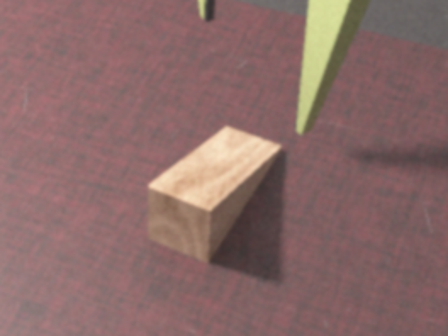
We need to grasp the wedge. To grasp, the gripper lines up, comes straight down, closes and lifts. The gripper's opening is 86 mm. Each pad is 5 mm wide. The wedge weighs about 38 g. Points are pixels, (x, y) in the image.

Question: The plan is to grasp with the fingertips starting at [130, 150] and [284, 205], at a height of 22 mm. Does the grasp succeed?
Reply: Yes.
